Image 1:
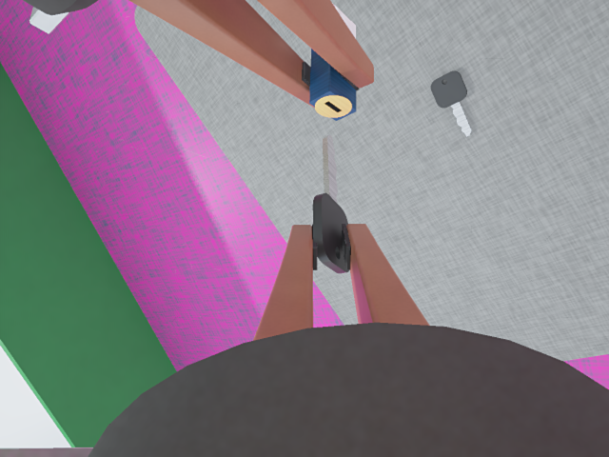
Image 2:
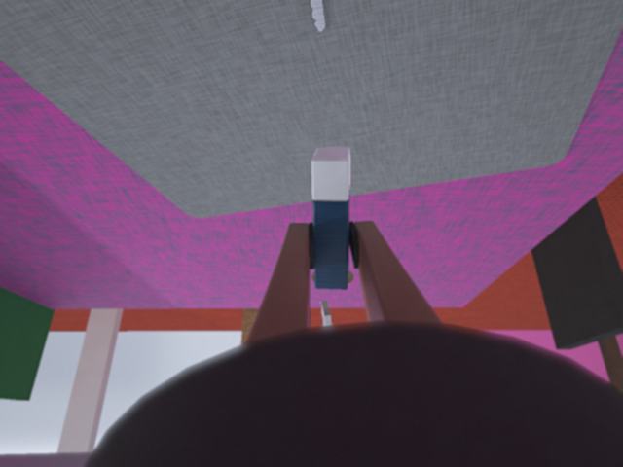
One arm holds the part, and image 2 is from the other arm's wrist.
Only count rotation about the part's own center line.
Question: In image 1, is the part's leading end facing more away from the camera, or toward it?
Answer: away
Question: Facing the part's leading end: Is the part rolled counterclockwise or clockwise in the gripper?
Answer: clockwise
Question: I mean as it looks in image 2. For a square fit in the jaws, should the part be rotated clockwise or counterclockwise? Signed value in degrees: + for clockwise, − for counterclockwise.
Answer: -25.8
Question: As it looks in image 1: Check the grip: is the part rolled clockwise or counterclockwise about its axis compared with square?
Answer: counterclockwise
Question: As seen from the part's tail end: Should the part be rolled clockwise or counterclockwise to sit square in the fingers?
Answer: clockwise
